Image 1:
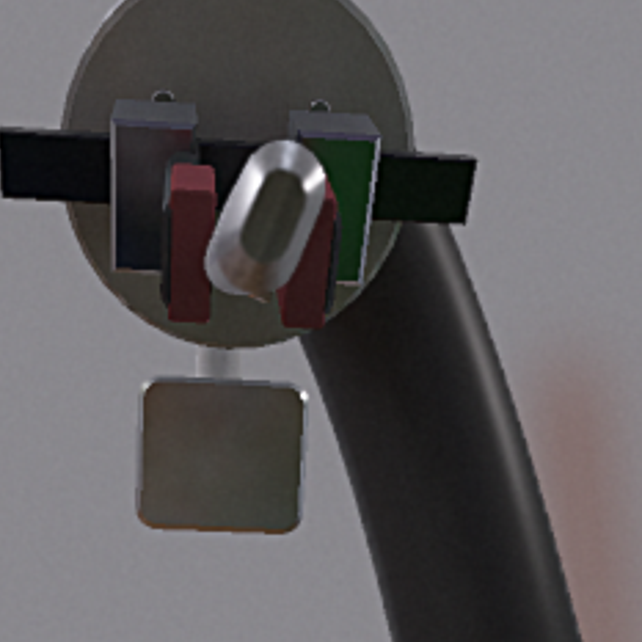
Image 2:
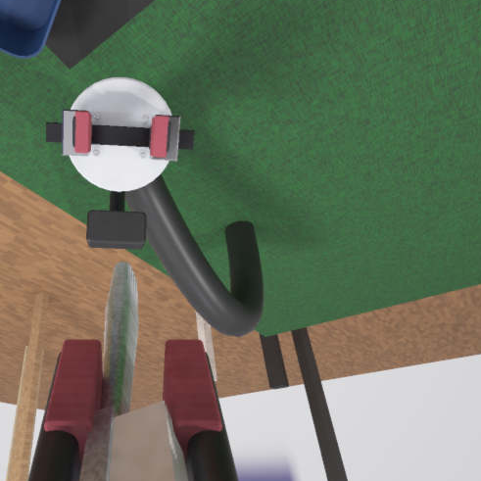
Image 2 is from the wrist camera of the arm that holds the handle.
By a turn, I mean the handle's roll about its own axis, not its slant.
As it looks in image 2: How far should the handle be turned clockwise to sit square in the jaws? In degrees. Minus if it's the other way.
21
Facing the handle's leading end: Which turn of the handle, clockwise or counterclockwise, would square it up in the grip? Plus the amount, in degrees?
21° counterclockwise
